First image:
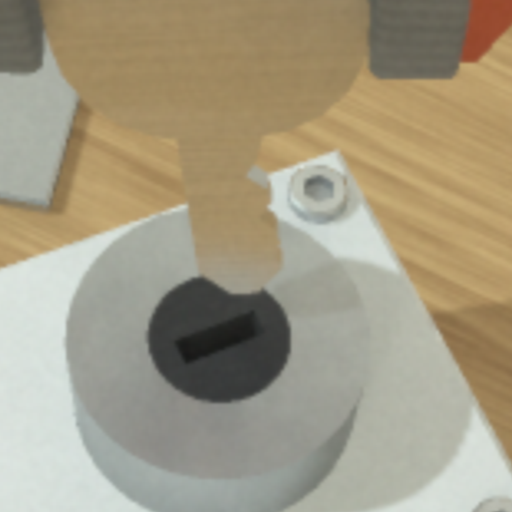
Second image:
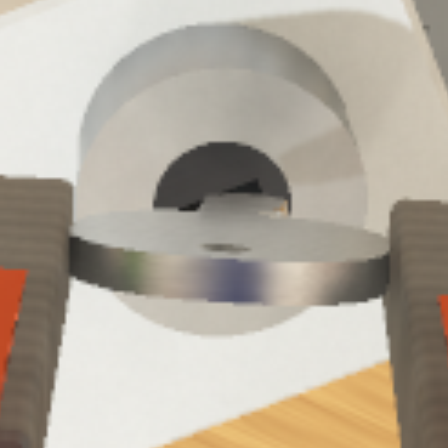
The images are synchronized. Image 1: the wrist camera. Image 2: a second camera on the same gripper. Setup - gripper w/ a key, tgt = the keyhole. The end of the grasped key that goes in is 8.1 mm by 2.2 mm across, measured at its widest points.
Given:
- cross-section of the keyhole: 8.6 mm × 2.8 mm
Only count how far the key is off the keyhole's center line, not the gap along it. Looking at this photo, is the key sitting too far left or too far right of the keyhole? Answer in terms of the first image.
It's sitting too far right.
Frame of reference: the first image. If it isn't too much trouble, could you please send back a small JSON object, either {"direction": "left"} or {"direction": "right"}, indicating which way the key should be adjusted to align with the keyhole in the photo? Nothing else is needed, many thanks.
{"direction": "left"}
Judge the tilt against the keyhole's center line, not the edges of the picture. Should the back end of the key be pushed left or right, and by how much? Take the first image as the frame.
Right, 8.9°
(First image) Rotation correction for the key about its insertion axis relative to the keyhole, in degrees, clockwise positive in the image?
-24.8
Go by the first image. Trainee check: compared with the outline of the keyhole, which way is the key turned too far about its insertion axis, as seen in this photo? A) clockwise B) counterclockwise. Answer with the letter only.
A
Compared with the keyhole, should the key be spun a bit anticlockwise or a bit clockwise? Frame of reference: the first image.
anticlockwise
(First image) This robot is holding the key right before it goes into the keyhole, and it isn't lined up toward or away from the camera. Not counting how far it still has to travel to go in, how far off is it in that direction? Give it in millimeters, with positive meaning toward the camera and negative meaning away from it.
-2.9 mm
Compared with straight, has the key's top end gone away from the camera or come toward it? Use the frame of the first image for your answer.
Away
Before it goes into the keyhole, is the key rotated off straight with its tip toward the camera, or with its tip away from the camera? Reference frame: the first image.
It's rotated with its tip toward the camera.
